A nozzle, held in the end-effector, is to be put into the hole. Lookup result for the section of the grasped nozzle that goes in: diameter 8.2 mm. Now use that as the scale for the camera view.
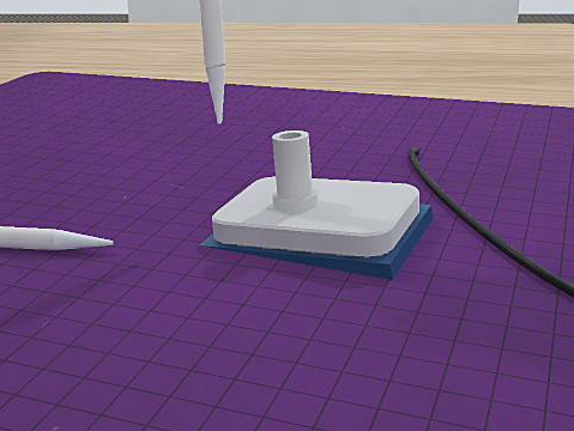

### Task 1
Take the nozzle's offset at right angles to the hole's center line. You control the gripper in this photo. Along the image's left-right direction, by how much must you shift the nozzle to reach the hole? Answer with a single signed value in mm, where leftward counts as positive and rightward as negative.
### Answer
-27.4 mm
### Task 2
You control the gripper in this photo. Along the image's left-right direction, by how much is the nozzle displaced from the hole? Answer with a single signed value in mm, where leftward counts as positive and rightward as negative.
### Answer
+27.4 mm
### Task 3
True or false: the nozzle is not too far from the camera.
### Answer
False
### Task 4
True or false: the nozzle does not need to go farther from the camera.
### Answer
True
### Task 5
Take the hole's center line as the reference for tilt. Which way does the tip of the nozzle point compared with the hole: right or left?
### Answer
Left
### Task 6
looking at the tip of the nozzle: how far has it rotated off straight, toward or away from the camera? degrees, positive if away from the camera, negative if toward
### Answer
-4°
